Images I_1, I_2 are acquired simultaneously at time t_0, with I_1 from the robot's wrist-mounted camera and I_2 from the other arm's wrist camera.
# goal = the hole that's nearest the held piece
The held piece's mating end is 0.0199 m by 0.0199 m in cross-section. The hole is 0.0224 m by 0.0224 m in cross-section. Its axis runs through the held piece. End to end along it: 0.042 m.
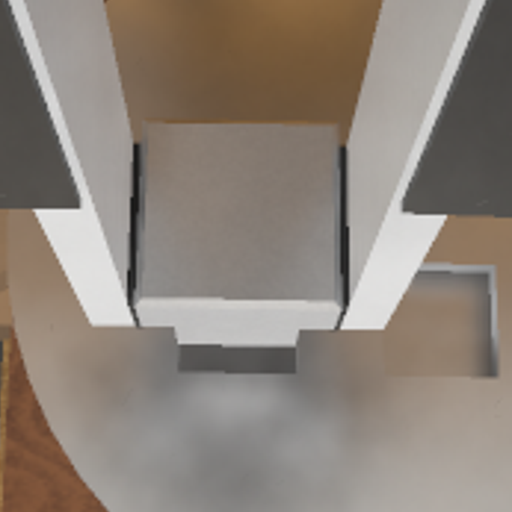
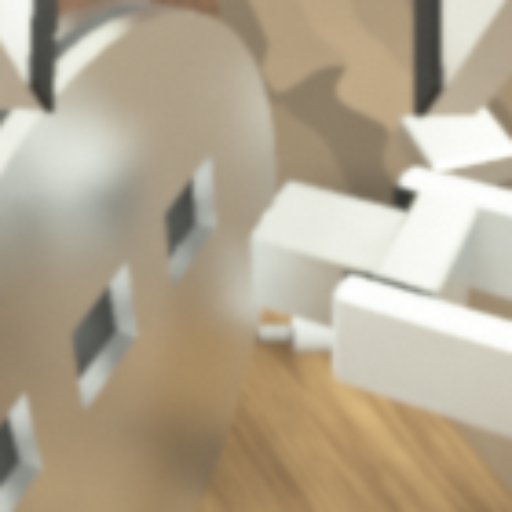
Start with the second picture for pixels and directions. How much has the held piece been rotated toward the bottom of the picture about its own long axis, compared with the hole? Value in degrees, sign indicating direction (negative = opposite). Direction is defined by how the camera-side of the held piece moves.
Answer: 0
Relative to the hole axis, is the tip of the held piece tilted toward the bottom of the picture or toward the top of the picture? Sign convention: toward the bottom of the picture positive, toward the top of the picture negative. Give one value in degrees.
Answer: 0
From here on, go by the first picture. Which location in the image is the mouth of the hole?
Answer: (238, 315)
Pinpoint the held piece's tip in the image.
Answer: (237, 289)
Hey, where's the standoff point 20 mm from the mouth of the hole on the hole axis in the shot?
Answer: (239, 287)
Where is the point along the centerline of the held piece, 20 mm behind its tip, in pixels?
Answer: (238, 255)
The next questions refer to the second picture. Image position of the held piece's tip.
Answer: (269, 242)
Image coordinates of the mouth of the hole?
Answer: (191, 221)
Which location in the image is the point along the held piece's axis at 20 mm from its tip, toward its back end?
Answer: (355, 267)
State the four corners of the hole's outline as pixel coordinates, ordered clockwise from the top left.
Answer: (210, 154), (215, 228), (172, 288), (164, 213)
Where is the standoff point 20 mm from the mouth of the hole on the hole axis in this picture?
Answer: (272, 244)
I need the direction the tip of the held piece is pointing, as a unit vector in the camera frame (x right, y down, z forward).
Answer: [-0.89, -0.25, 0.39]
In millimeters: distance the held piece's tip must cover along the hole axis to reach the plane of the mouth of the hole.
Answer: 19.2 mm
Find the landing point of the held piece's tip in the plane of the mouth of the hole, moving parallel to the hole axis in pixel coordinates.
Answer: (192, 220)
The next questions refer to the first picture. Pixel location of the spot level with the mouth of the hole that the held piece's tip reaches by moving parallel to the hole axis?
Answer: (236, 316)
